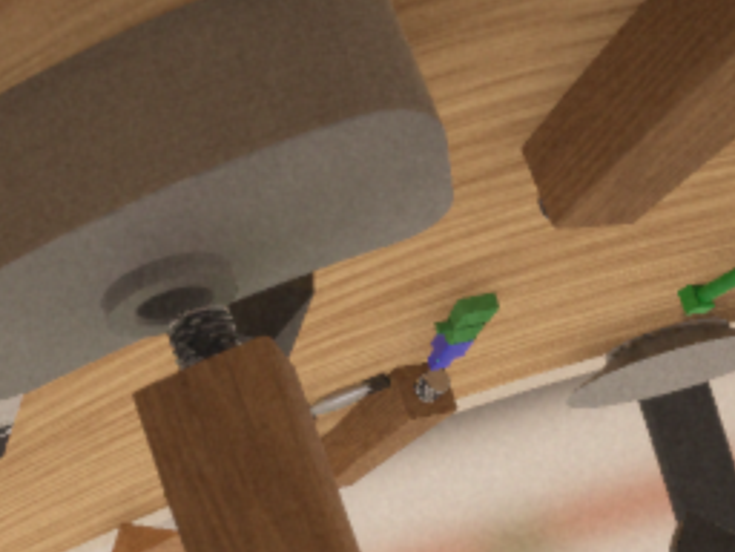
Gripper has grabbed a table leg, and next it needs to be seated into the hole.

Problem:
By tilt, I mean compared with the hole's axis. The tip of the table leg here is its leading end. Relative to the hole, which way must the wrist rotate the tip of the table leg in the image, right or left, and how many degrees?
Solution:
Right, 2 degrees
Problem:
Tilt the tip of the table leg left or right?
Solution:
Right
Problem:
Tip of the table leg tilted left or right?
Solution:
Left
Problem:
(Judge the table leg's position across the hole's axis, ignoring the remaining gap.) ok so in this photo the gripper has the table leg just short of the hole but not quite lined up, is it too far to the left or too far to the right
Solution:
too far to the right
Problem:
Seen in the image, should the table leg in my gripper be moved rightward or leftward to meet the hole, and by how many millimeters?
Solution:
Leftward, 3 mm
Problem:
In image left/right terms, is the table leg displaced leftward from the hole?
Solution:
No
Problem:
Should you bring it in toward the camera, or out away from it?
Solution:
In toward the camera
